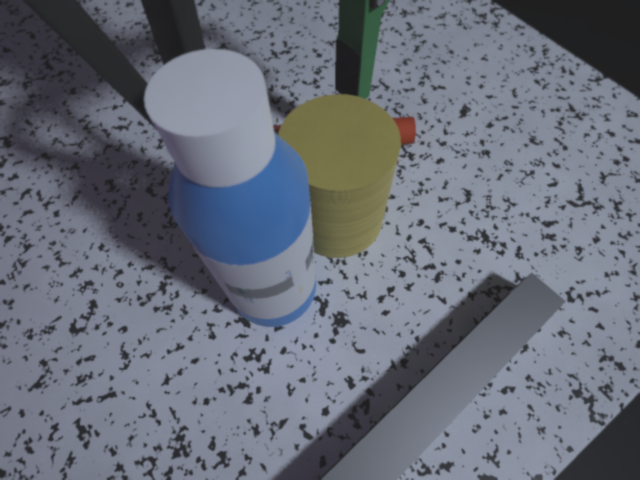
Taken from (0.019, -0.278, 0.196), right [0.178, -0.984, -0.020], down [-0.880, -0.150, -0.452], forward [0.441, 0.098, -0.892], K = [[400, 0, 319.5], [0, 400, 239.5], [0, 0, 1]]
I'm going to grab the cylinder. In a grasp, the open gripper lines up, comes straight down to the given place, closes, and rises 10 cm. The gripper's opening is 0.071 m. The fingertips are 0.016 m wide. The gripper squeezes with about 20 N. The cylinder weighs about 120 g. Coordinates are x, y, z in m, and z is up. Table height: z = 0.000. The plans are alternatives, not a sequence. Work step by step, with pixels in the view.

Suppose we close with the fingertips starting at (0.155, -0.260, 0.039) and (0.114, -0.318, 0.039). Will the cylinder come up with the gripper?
Open fingertips: (338, 137) and (452, 224)
Their height above the table: 0.039 m
Way in: a finger hits the cylinder at (344, 94).
Answer: No

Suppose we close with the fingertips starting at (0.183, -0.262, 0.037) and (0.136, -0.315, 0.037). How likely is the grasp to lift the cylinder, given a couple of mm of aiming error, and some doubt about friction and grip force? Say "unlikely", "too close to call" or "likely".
Open fingertips: (349, 99) and (445, 185)
Their height above the table: 0.037 m
Way in: clear.
Between the pads: nothing. They close 0.003 m to the side of it.
Answer: unlikely
